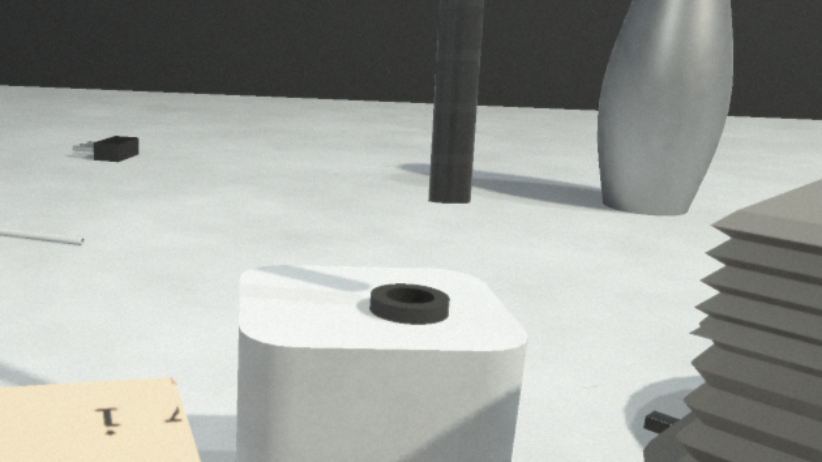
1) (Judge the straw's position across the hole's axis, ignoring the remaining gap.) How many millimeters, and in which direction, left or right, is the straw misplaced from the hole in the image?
4.2 mm, right

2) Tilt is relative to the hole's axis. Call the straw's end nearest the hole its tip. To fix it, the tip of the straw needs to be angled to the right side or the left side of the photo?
It needs to be angled to the left side.

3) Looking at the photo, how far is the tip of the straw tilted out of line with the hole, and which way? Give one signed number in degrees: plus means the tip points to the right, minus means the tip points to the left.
2°

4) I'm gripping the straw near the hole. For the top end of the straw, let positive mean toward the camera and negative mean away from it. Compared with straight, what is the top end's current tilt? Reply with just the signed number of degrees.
-6

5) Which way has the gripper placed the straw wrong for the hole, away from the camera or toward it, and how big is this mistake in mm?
Away from the camera, 4.7 mm.
